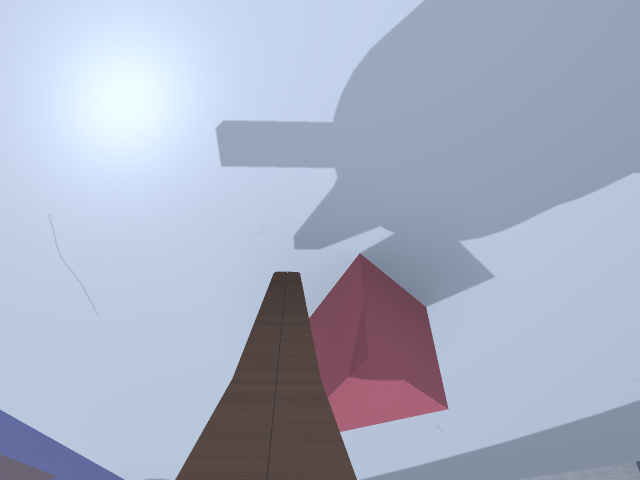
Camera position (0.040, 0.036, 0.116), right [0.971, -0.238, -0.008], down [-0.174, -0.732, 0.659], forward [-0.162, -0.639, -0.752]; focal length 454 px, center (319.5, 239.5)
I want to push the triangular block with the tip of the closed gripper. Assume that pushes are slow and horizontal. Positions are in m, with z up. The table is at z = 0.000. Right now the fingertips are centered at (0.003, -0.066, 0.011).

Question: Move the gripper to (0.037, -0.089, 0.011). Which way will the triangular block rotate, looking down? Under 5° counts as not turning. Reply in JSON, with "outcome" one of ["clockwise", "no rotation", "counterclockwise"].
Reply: {"outcome": "clockwise"}
